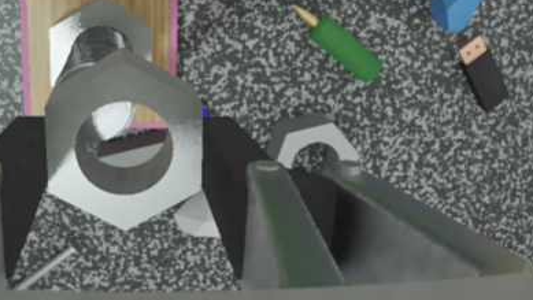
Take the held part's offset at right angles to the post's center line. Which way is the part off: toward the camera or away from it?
Away from the camera, 5 mm.

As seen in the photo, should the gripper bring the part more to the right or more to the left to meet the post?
It should bring it more to the left.

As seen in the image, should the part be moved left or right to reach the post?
Left

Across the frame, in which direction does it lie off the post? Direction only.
right
